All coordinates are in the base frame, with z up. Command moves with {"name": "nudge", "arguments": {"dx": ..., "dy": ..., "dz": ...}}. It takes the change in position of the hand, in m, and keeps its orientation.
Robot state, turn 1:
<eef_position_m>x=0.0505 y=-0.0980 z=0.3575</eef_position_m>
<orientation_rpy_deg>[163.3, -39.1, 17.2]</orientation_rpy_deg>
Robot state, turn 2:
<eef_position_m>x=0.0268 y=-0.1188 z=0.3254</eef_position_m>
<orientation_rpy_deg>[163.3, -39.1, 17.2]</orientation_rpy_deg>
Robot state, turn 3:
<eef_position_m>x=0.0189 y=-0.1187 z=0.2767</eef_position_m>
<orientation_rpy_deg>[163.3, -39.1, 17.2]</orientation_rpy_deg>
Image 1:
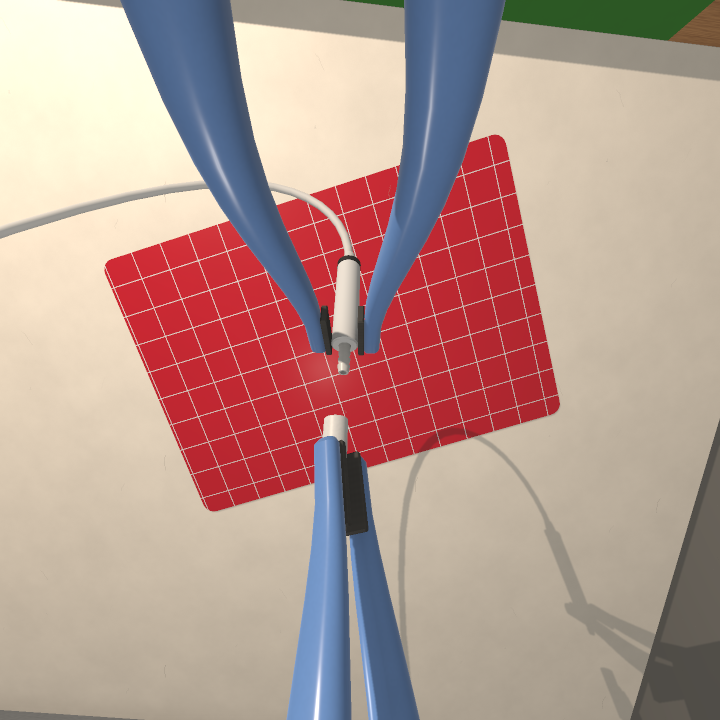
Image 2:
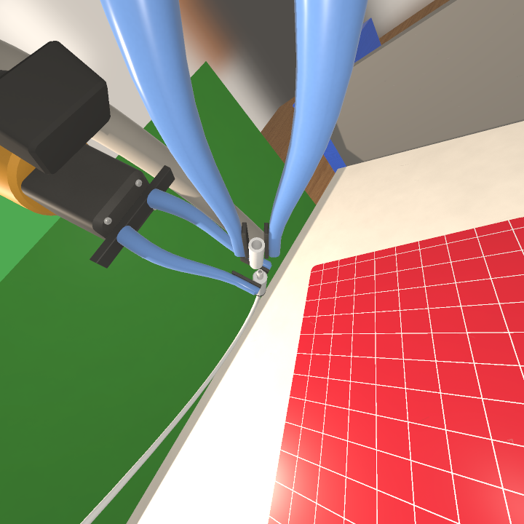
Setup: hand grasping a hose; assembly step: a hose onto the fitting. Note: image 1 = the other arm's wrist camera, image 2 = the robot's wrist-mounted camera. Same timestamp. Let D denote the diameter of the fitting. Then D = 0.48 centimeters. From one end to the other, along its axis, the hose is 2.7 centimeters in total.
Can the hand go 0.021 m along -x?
{"name": "nudge", "arguments": {"dx": -0.0210, "dy": 0.0000, "dz": 0.0000}}
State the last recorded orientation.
[163.3, -39.1, 17.2]
